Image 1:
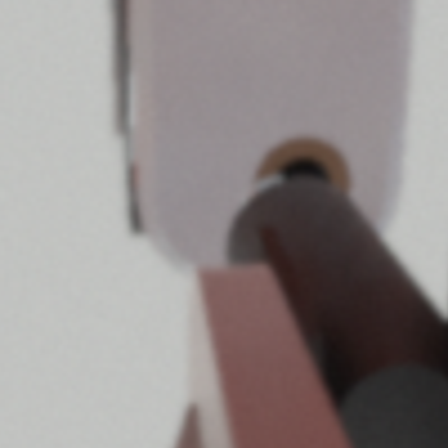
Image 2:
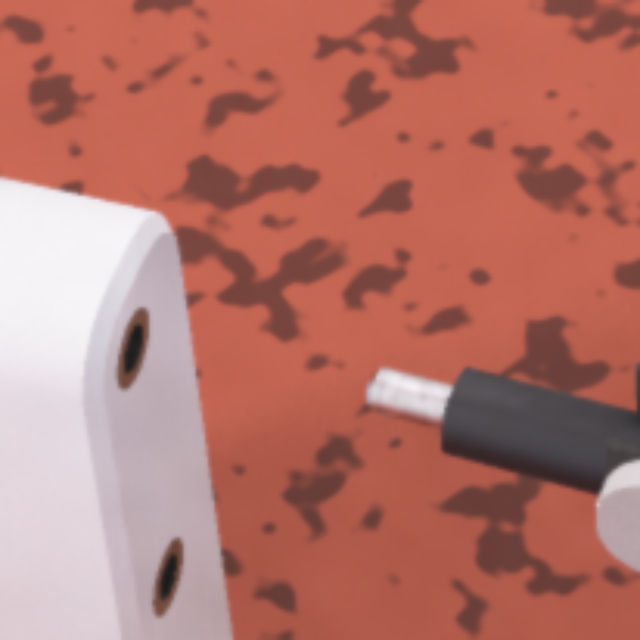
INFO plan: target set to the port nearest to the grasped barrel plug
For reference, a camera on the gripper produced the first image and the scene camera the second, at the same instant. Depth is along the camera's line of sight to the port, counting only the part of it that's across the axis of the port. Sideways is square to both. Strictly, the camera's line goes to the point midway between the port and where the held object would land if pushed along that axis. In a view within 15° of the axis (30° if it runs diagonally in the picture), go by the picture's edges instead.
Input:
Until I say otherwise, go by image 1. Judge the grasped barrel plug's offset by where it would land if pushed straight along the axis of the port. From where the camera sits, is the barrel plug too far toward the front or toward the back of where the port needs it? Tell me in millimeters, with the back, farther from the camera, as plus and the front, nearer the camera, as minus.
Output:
-8.1 mm
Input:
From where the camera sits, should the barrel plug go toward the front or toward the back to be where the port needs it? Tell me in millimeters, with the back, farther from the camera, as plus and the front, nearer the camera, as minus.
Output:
+8.1 mm
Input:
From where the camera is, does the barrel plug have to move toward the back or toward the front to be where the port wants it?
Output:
back
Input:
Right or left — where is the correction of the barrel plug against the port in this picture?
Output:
Right
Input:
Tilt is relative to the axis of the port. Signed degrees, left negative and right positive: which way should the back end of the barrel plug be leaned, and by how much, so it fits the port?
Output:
-2°
